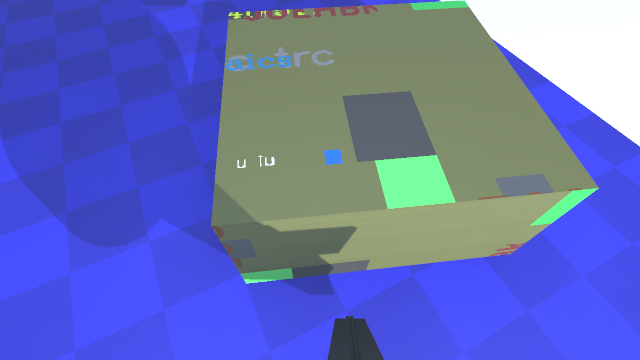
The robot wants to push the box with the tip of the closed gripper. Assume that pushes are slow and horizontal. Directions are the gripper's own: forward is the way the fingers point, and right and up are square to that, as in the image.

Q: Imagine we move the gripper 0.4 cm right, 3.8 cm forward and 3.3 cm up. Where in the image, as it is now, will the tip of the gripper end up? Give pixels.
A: (353, 195)

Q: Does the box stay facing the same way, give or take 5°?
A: Yes
